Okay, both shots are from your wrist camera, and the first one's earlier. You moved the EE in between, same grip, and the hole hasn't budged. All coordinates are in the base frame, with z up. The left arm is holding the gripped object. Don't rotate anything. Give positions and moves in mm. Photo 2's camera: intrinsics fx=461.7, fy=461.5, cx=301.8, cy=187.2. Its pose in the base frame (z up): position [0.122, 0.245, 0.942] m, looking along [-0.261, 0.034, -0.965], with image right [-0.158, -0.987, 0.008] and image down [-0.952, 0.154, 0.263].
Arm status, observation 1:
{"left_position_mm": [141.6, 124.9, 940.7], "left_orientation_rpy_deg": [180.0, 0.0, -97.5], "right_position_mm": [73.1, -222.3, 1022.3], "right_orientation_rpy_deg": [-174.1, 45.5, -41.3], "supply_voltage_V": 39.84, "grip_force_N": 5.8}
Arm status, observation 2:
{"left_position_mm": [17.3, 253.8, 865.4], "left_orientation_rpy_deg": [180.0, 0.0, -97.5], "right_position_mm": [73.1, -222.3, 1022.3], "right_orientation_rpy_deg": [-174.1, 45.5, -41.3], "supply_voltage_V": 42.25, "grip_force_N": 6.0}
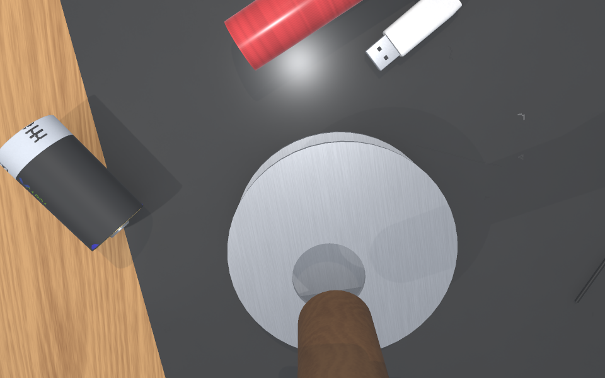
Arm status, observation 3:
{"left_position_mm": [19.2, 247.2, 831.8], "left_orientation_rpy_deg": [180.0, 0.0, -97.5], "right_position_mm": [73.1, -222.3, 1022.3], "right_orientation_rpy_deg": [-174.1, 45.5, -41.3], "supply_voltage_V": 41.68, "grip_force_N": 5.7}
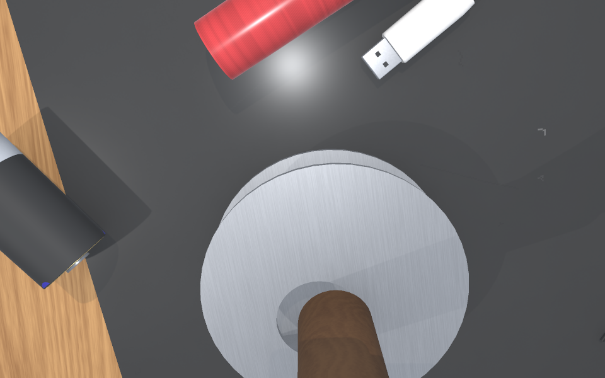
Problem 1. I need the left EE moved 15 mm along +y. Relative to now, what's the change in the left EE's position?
[0.0, 15.0, 0.0]
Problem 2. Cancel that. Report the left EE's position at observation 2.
[17.3, 253.8, 865.4]
